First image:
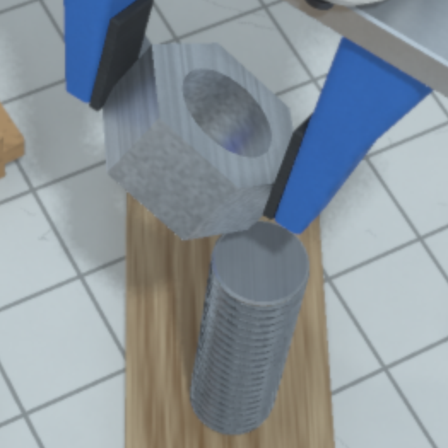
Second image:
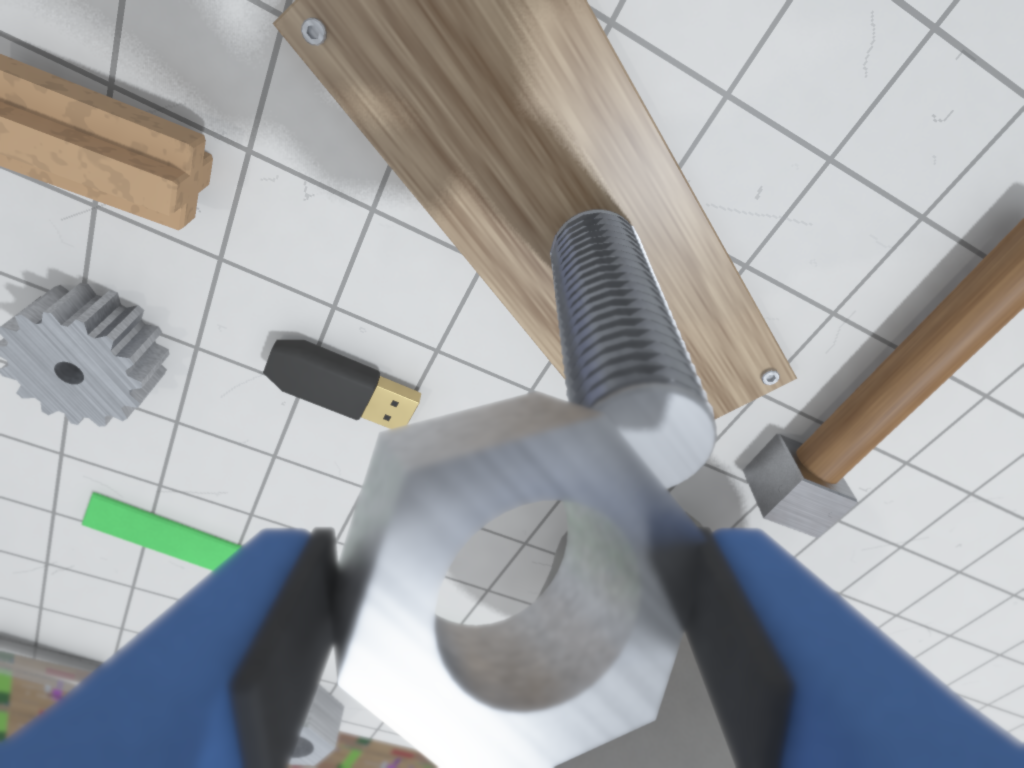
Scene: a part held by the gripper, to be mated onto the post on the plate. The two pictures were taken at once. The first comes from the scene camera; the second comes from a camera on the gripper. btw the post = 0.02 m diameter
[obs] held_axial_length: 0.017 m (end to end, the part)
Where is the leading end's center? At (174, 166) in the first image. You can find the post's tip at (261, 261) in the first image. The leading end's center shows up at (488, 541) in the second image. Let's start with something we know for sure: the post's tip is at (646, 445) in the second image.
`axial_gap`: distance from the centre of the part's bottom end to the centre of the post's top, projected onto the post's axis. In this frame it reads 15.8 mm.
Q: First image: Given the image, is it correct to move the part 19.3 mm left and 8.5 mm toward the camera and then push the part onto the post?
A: Not yet. That move goes the wrong way. Swing the part's back end 30 degrees left and 17 degrees toward the camera, pivoting on its leading end. Move the part 19.3 mm right and 8.5 mm toward the camera. Then guide it straight on.

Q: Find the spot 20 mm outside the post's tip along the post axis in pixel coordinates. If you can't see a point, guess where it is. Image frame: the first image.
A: (272, 208)

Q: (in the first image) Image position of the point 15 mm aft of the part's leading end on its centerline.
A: (221, 119)

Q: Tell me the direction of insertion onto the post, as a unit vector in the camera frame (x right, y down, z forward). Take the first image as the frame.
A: [-0.12, 0.49, 0.86]

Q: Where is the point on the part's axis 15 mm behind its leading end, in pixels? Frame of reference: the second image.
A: (535, 598)

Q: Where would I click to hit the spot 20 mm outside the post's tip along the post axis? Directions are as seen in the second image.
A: (678, 564)

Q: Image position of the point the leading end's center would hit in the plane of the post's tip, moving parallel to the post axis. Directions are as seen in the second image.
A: (491, 451)

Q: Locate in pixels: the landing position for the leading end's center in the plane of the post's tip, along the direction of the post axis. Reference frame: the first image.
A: (170, 209)

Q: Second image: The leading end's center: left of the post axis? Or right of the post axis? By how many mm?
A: left, 21.0 mm
